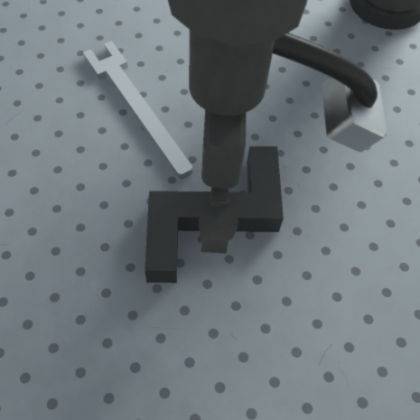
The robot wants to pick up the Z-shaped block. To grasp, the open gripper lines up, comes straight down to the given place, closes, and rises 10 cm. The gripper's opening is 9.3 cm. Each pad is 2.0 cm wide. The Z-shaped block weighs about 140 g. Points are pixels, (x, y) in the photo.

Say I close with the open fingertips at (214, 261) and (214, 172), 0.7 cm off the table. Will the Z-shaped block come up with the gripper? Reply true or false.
true
